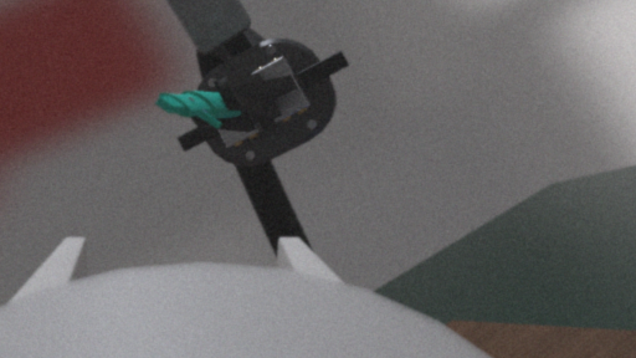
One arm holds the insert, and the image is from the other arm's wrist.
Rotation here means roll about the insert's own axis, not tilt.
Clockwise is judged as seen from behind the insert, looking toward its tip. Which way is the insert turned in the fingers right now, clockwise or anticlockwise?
Clockwise

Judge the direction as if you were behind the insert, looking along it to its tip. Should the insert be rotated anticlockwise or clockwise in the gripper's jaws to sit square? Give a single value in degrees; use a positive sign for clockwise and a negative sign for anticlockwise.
-29

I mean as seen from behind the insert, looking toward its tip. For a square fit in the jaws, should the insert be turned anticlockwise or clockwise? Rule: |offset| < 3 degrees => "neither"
Anticlockwise

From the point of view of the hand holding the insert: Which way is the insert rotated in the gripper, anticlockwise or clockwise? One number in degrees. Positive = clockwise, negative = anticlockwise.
+29
